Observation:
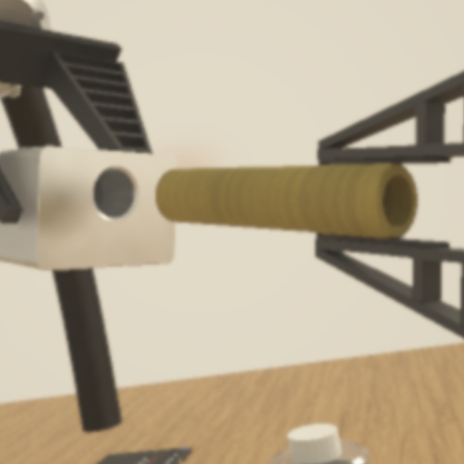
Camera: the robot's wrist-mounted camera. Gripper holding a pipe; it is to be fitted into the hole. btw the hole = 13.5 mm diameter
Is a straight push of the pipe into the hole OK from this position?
Yes. It's lined up and straight, so guide it straight in.
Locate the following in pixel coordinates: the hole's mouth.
(116, 193)
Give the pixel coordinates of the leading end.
(176, 195)
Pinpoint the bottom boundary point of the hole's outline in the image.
(115, 218)
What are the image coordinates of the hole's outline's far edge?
(136, 194)
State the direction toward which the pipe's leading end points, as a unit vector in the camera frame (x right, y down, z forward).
[-0.65, 0.00, 0.76]
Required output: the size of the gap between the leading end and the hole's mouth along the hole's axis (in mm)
26.8
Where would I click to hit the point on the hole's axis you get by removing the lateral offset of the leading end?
(176, 195)
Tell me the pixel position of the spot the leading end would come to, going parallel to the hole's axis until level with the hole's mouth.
(116, 193)
